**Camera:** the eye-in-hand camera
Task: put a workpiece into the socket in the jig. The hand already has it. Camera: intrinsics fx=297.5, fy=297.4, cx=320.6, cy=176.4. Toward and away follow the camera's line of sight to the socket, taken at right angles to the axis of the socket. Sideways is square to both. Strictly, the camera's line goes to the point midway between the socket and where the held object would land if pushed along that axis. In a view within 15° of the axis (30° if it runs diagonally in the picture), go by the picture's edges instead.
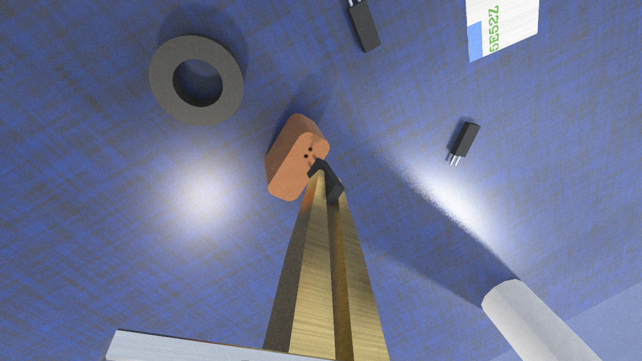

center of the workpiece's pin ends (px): [311, 159]
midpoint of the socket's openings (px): [308, 152]
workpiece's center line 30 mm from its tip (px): [329, 188]
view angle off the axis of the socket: 27°
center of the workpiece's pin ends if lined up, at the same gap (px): [311, 159]
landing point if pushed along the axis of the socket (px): [308, 153]
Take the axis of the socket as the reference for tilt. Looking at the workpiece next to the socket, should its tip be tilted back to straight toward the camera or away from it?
Its tip should be tilted back away from the camera.
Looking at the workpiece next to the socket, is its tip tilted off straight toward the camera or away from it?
Its tip is tilted off toward the camera.
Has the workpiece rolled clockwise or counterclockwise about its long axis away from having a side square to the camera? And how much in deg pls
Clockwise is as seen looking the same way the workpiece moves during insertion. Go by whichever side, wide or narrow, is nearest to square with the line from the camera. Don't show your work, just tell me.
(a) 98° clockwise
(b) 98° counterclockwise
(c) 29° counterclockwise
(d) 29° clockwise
c
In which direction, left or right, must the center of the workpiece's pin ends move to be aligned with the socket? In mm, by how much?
0.0 mm
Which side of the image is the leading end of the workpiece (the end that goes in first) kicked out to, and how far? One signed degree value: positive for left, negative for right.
3°
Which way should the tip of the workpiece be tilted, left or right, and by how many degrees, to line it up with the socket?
Right, 3 degrees
